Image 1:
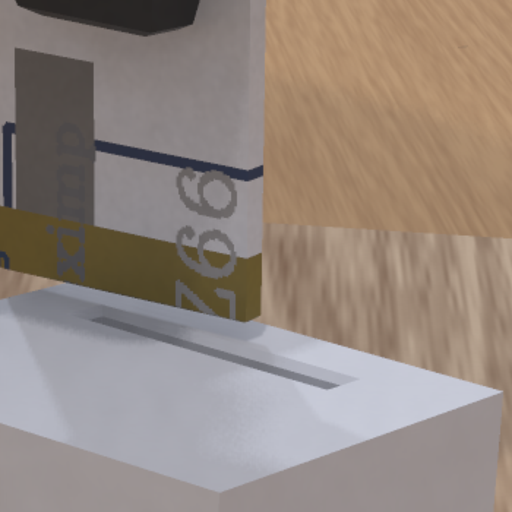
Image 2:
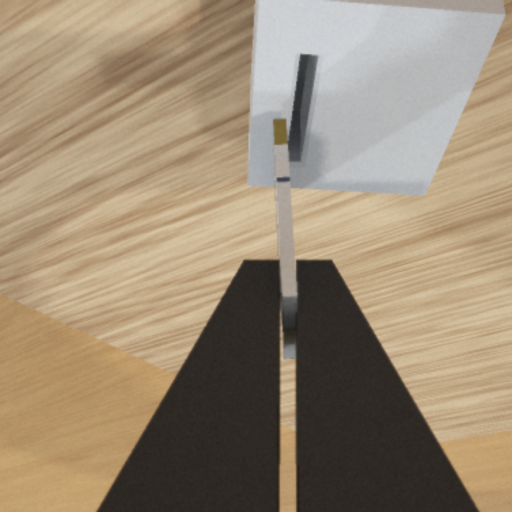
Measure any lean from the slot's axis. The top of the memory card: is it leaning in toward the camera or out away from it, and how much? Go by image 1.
In toward the camera, 2 degrees

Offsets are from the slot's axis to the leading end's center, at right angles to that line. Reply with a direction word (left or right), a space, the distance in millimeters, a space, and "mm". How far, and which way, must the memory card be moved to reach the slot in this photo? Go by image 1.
right 6.7 mm

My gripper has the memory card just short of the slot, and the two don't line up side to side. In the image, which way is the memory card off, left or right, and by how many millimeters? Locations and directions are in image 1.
Left, 6.7 mm

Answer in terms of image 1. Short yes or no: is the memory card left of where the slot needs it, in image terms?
Yes

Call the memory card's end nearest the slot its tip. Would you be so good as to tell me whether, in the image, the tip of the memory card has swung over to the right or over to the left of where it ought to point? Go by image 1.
It has swung 2° over to the right.

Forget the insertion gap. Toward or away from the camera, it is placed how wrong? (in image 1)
Too far away from the camera
